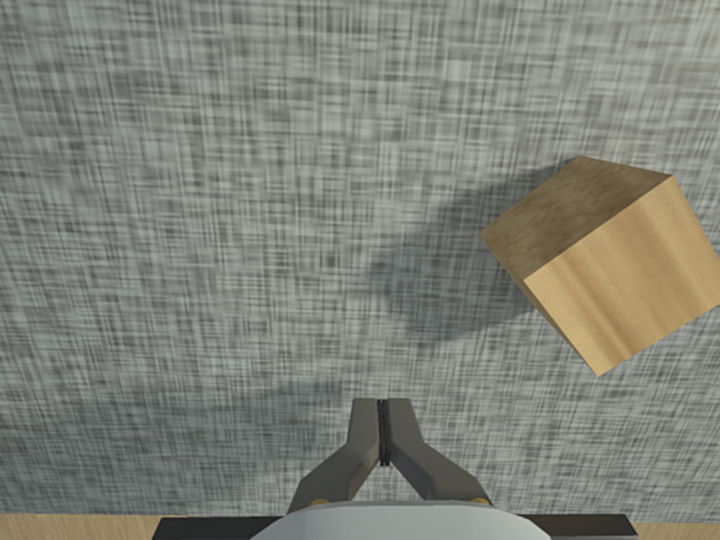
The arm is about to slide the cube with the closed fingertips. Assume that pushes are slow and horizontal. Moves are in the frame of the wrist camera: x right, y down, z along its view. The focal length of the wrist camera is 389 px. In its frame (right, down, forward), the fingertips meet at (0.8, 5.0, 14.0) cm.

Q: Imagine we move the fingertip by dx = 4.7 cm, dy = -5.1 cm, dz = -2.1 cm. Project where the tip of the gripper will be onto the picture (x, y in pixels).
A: (539, 264)

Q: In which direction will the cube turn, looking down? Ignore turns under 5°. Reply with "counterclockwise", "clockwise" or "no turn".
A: clockwise

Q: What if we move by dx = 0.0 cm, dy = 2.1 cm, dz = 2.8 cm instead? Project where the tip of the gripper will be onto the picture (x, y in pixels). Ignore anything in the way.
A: (377, 432)

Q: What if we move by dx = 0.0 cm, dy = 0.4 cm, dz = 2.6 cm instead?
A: (378, 395)

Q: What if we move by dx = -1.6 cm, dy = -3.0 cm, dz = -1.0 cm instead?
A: (335, 329)
